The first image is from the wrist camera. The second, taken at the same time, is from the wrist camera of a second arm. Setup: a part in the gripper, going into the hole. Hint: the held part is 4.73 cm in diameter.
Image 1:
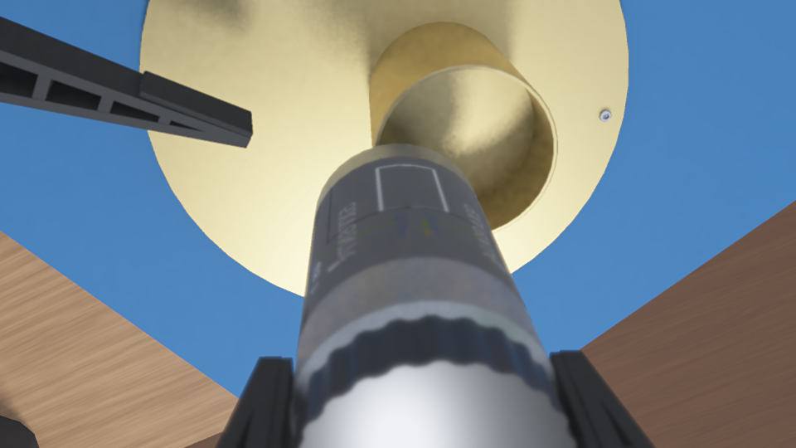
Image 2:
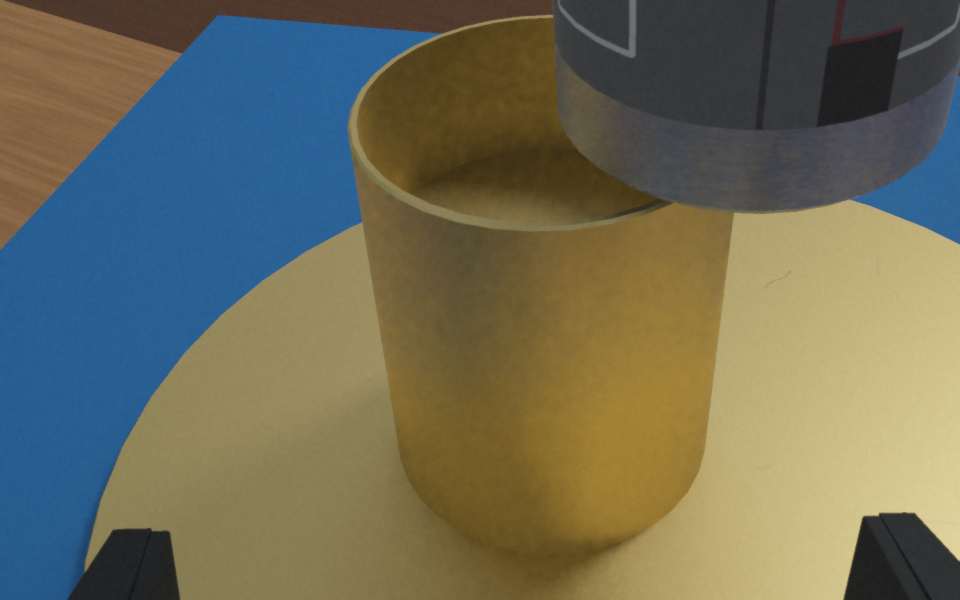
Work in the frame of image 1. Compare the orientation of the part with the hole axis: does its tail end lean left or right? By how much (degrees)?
1 deg right
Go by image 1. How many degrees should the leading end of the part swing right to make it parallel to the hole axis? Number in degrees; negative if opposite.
+1
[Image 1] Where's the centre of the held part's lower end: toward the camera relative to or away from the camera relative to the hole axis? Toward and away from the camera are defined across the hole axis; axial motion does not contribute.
Away
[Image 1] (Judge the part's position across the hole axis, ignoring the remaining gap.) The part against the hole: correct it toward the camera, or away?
toward the camera
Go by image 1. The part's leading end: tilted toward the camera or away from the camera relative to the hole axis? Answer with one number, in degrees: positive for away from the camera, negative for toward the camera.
+2
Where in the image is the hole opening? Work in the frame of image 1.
(465, 158)
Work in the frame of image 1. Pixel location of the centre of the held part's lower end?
(396, 219)
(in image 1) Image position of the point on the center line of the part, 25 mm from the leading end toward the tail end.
(402, 260)
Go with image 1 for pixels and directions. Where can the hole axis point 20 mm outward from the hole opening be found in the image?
(477, 187)
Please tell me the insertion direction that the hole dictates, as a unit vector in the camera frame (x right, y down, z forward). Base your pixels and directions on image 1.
[-0.06, -0.46, 0.89]
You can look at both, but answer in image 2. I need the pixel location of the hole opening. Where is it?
(543, 106)
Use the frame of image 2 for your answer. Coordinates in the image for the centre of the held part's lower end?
(744, 108)
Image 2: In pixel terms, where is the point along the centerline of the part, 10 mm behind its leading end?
(751, 37)
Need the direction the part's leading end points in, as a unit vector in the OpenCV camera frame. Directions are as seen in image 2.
[0.09, 0.74, 0.67]
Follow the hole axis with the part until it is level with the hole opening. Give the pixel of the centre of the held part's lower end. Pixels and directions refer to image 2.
(742, 128)
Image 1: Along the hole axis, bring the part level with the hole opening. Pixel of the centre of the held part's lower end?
(396, 214)
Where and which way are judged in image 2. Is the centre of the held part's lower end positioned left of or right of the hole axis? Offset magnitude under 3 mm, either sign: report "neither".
Right
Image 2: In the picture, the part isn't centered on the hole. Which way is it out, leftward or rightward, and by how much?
Rightward, 25.9 mm
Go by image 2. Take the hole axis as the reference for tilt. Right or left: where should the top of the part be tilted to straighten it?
right
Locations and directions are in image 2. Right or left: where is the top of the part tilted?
left
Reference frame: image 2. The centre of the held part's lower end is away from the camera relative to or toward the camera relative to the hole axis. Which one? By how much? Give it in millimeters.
4.1 mm toward
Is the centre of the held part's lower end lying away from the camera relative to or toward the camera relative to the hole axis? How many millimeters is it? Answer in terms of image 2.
4.1 mm toward
